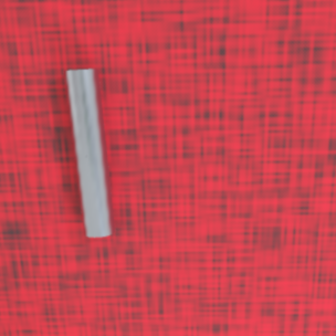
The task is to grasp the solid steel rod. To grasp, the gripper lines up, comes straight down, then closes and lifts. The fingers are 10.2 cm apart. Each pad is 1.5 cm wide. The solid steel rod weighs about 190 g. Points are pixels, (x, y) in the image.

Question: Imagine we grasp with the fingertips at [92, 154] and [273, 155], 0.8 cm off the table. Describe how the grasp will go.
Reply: A finger hits the solid steel rod on the way in.
